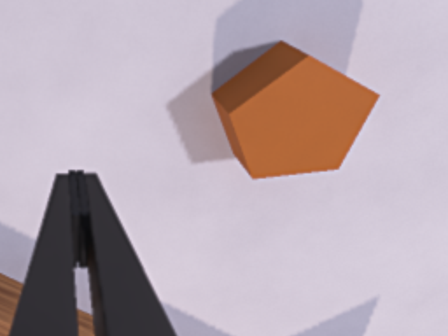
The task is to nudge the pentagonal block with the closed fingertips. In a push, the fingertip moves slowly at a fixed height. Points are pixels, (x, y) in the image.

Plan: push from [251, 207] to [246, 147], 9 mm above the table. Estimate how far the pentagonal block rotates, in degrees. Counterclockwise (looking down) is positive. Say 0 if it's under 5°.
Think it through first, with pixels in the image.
In the image, it goes mostly up.
The center of mass is at [287, 114].
The push's line passes left of the center of mass.
Pushing up, left of the center of mass, turns it clockwise.
Answer: -24
